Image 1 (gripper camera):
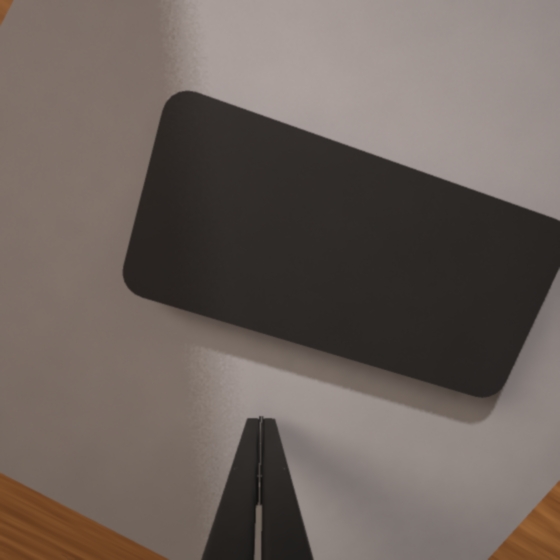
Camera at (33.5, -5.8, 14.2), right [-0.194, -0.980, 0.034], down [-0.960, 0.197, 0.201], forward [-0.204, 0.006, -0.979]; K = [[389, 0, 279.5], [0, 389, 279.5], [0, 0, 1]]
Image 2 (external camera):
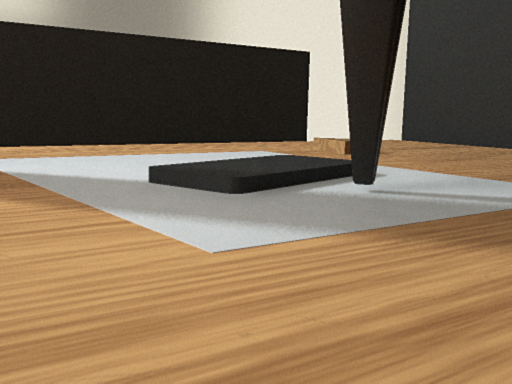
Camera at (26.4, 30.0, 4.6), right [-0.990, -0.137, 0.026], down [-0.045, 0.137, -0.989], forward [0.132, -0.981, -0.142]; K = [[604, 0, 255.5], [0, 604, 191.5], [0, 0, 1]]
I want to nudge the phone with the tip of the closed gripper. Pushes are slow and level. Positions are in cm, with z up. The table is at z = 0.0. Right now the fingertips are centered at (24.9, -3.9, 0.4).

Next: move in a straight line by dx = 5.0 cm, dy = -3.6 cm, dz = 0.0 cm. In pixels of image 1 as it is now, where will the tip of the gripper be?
(330, 287)

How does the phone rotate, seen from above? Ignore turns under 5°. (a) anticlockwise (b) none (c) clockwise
b
